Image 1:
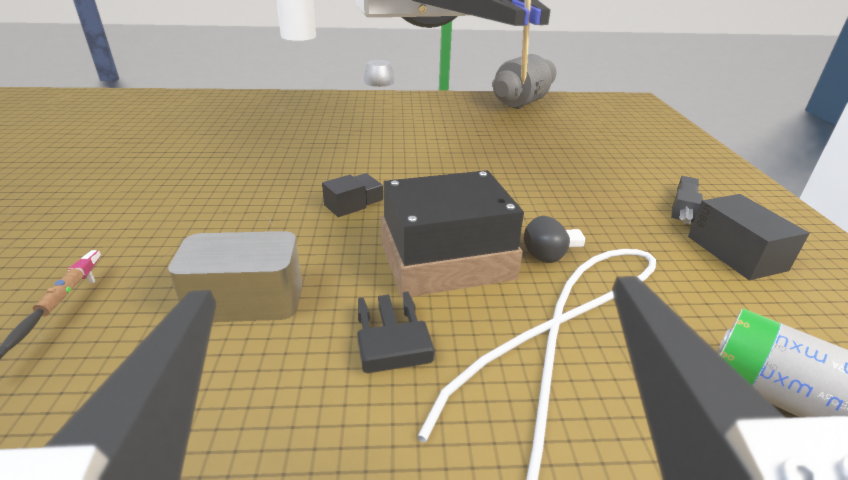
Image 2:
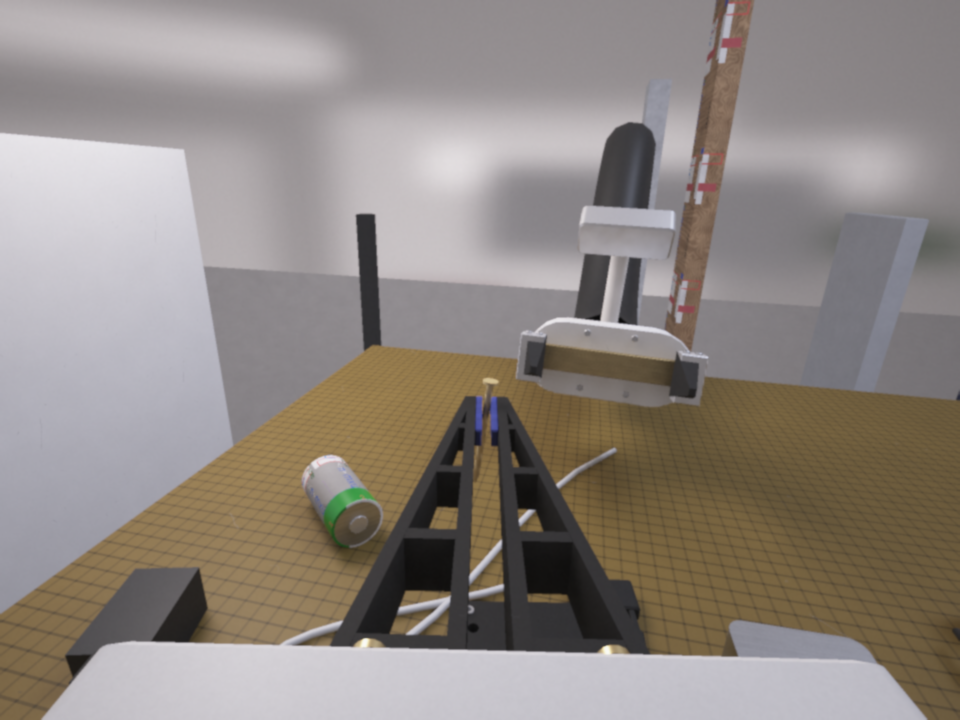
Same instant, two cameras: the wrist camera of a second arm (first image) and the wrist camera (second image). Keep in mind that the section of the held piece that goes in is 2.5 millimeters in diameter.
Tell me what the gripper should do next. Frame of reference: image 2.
Tilt the held piece's back end 6.6° to the left and 3.4° toward the viewer, pivoting on its tip. Move the held piece 6.4 mm toward the viewer. Then slide it straight in.
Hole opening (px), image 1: (501, 200)
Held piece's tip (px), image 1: (523, 83)
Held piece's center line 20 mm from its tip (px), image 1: (525, 38)
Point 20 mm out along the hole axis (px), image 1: (505, 167)
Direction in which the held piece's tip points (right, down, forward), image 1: [0.07, 0.78, 0.62]
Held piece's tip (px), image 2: (475, 482)
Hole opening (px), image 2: (473, 627)
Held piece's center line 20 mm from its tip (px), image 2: (482, 434)
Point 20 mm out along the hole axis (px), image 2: (474, 589)
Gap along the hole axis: 64.7 mm
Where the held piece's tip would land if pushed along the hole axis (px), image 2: (471, 614)
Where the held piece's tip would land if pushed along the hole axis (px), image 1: (506, 206)

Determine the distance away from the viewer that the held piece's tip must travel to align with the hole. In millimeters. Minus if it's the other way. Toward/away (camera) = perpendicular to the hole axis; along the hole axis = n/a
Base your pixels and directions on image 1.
5.5
